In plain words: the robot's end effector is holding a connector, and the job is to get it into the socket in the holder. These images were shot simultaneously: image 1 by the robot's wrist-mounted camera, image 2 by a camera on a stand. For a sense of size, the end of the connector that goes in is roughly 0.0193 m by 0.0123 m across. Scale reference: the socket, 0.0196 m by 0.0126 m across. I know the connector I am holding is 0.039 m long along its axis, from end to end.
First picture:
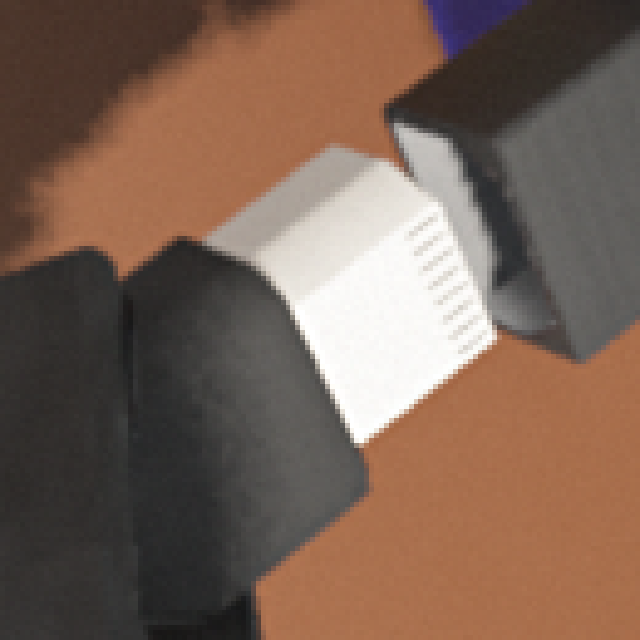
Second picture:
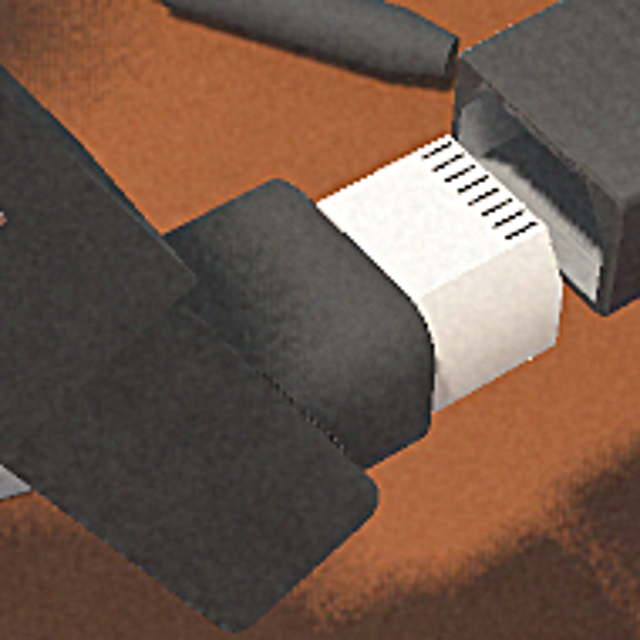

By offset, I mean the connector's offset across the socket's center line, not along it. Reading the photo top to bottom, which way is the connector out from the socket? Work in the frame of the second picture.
Toward the bottom
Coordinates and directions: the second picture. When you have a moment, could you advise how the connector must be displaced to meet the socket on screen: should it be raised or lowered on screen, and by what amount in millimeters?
Raised, 1.7 mm
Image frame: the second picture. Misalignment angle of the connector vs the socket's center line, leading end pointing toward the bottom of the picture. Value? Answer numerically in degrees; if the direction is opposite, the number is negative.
0
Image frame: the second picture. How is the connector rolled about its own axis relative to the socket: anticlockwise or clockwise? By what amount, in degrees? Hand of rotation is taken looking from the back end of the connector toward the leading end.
anticlockwise, 1°
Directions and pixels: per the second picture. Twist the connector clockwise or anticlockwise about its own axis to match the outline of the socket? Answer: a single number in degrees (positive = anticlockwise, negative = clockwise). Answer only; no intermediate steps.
-1
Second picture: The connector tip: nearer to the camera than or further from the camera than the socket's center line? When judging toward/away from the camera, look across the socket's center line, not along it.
further
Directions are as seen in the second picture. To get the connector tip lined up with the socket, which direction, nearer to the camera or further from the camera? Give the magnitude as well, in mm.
nearer, 2.6 mm
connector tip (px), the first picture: (421, 252)
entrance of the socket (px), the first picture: (479, 236)
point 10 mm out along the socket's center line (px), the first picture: (386, 305)
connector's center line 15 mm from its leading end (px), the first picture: (282, 357)
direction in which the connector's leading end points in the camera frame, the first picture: [0.79, -0.57, 0.24]
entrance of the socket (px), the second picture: (530, 186)
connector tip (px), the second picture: (493, 229)
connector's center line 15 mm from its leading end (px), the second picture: (358, 302)
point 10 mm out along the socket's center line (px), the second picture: (440, 235)
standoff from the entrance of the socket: 3.8 mm
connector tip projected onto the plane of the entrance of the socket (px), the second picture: (527, 210)
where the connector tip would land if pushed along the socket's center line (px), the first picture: (455, 227)
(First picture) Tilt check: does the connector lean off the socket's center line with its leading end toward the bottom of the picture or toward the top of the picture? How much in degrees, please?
0°
